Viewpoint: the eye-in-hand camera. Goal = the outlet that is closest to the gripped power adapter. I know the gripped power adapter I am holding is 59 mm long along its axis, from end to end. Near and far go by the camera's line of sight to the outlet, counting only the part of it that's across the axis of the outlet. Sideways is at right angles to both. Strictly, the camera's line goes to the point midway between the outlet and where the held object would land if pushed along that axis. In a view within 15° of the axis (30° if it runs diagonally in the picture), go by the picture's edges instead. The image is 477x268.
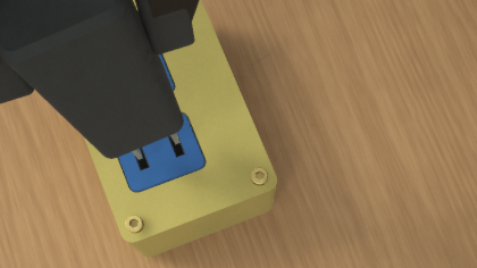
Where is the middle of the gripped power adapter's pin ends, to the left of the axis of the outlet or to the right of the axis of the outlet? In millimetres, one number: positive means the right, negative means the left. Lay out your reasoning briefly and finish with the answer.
Tip at x=156, y=143, outlet at x=158, y=151
Gap along the axis ≈ 7.7 mm
Pushed straight in, it lands at x=161, y=154
Its miss has a component of 1.2 px to the right
Scale that way ≈ 2.99 px/mm
Offset = 1.2 / 2.99 = 0.4 mm
=> 0.4

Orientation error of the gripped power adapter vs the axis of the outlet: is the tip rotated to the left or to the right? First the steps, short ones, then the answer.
Tip at x=156, y=143
50 mm back along its center line: x=71, y=21
If it were straight, that would be at x=101, y=16
The difference has a component of 28.8 px to the left
At about 5.16 px/mm, that's 28.8 / 5.16 = 5.6 mm
Its tail end leans asin(5.6 / 50) = 6° that way, so its tip points to the right
=> right

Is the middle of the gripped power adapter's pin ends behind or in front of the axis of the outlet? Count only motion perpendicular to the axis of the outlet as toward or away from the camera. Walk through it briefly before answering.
Tip at x=156, y=143, outlet at x=158, y=151
Gap along the axis ≈ 7.7 mm
Pushed straight in, it lands at x=161, y=154
Its miss has a component of 3.5 px toward the viewer
Scale that way ≈ 2.84 px/mm
Offset = 3.5 / 2.84 = 1.2 mm
=> in front

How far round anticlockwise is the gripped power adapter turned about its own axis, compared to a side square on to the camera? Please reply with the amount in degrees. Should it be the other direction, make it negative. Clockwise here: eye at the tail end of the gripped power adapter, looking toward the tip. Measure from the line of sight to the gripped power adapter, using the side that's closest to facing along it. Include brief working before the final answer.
Across its tip, its midline runs from x=135, y=151 to x=177, y=134
Square to the camera, that would run from x=138, y=156 to x=174, y=130
So it's rolled about 14° clockwise
=> -14

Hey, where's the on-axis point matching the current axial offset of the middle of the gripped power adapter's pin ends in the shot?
x=153, y=140

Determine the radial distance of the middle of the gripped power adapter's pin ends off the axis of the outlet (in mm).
1.3 mm
